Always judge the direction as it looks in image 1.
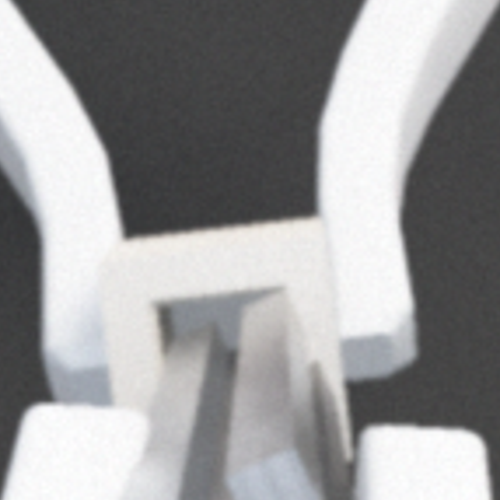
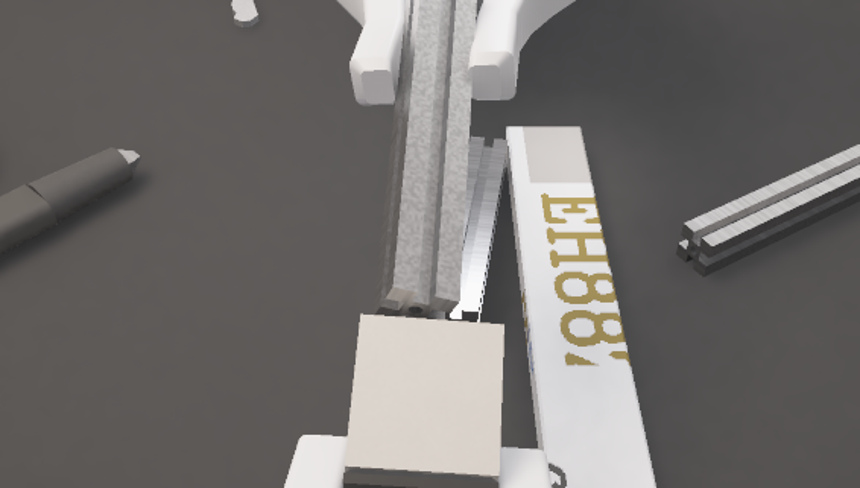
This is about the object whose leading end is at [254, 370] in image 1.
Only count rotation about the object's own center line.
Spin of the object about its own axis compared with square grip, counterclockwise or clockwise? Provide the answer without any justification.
Counterclockwise

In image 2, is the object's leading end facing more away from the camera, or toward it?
Toward

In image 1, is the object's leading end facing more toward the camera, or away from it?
Away
